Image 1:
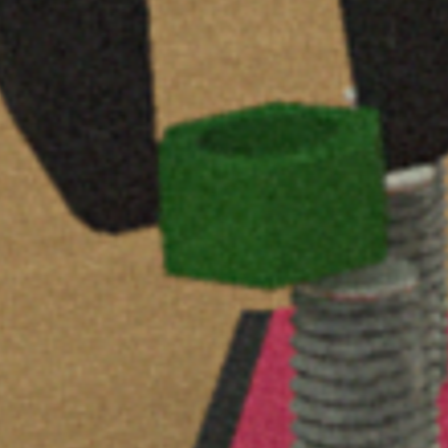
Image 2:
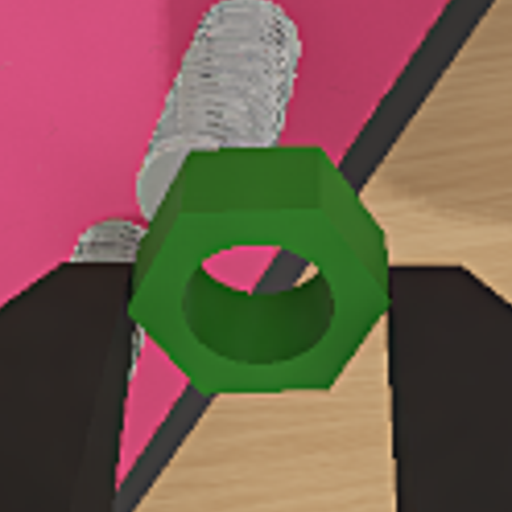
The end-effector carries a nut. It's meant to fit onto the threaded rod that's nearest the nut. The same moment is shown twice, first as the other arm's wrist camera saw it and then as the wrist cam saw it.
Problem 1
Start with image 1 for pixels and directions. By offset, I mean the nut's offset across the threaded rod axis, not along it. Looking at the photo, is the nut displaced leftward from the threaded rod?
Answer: Yes
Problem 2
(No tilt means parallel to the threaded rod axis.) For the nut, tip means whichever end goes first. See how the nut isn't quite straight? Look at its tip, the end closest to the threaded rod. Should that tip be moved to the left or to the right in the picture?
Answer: Left
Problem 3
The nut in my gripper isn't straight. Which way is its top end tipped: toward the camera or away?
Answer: Toward the camera.
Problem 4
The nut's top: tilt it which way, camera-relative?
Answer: Away from the camera.
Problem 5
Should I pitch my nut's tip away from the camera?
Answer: No.
